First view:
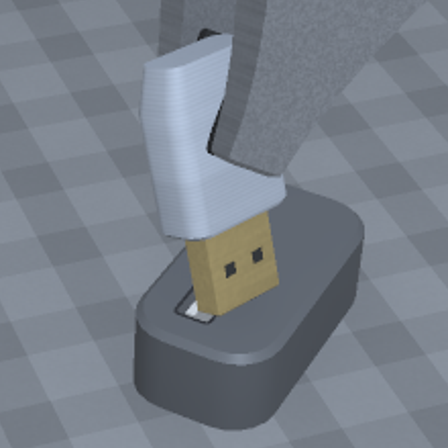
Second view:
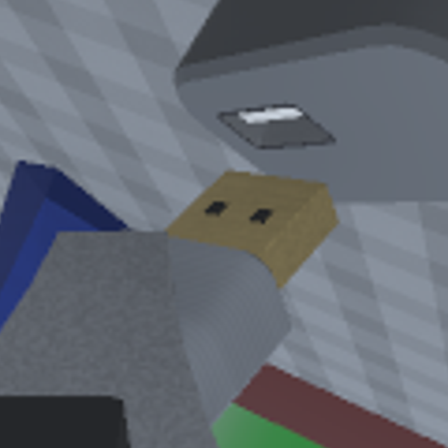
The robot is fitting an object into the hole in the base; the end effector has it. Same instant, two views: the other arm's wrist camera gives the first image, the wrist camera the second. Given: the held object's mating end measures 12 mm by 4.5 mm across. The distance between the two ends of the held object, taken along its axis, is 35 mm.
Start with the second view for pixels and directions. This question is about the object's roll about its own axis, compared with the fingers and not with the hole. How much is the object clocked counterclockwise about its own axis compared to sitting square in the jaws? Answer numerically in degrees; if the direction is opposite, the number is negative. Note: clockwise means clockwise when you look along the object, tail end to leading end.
21.0
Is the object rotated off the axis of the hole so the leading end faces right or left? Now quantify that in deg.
Right, 12.5°
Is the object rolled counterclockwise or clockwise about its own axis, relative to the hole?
Clockwise
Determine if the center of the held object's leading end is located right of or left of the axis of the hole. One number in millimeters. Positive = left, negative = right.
-3.5
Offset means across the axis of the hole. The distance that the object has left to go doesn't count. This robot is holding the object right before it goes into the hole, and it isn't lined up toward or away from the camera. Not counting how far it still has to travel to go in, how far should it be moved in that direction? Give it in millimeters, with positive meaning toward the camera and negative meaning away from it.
+5.2 mm
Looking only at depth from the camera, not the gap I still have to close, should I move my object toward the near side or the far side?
Toward the near side.
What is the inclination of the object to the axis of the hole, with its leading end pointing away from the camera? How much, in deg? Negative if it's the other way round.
18.1
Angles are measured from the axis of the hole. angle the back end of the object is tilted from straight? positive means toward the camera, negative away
+18.1°
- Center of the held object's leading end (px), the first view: (239, 298)
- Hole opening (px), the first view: (211, 292)
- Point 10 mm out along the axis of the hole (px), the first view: (215, 236)
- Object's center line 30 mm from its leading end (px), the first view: (202, 89)
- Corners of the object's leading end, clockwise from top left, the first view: (197, 312), (257, 280), (280, 285), (219, 317)
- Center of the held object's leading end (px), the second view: (282, 194)
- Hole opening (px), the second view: (274, 127)
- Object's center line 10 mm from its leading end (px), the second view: (217, 263)
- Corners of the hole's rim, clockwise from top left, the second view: (219, 116), (293, 106), (333, 139), (257, 146)
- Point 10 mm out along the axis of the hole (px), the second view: (221, 223)
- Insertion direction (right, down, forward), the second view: [0.45, -0.79, 0.42]
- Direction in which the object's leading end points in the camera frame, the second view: [0.55, -0.51, 0.66]
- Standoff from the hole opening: 3.3 mm
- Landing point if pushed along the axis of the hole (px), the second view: (298, 164)
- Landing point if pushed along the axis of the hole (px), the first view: (237, 317)
